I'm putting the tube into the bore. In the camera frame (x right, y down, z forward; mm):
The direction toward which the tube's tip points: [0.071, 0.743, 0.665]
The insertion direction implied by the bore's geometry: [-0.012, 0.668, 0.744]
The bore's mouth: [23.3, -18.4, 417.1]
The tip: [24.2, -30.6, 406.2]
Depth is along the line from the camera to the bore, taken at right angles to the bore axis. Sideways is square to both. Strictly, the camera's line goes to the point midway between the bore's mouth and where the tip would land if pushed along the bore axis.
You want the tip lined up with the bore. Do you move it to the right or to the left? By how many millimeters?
0.6 mm left

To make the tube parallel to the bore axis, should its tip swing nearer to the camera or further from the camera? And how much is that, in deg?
5.8° further

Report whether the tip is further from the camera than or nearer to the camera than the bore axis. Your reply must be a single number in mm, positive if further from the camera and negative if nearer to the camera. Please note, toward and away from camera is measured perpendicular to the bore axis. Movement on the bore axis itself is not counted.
1.9

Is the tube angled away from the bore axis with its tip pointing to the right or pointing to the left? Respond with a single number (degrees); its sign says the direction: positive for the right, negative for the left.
5.3
